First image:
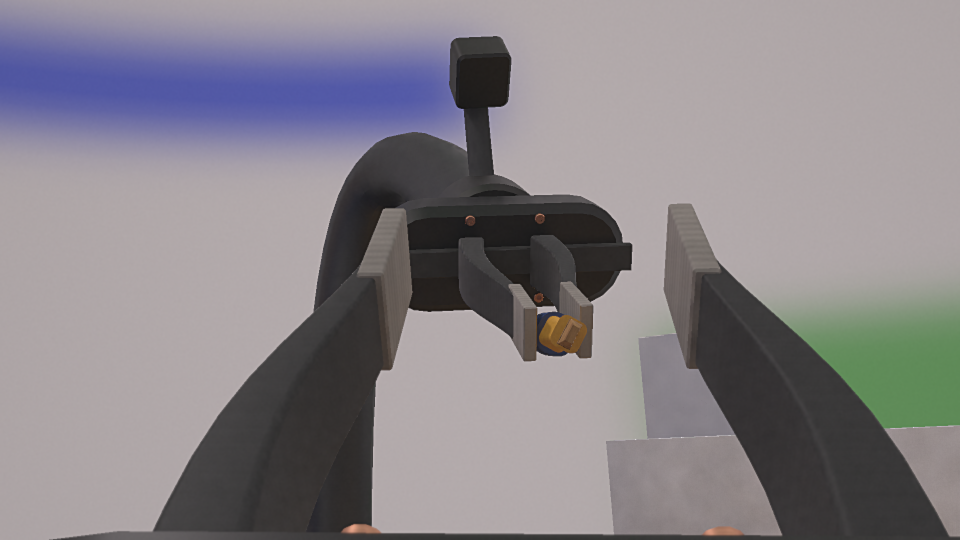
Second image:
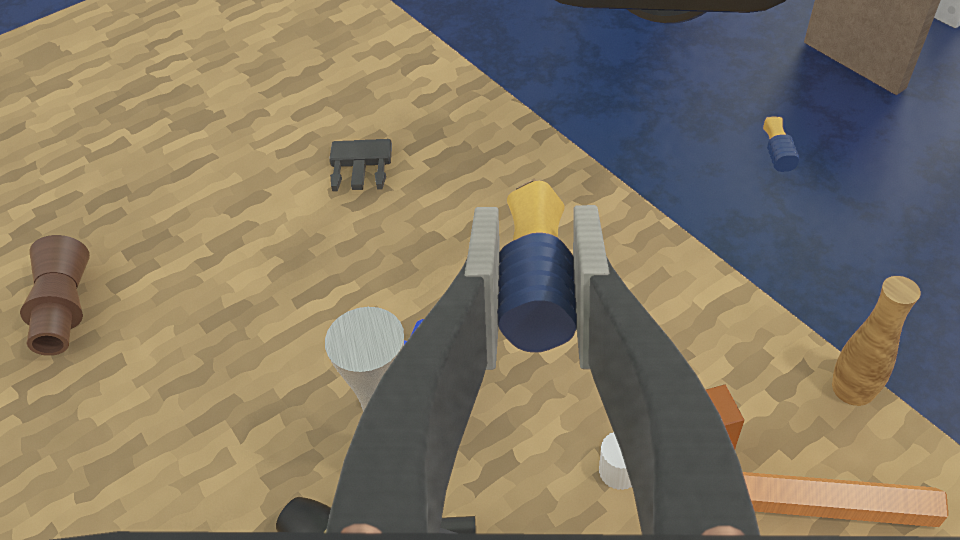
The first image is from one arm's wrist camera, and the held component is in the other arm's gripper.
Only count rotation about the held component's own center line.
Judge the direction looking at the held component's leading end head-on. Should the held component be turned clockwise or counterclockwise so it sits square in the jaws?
counterclockwise
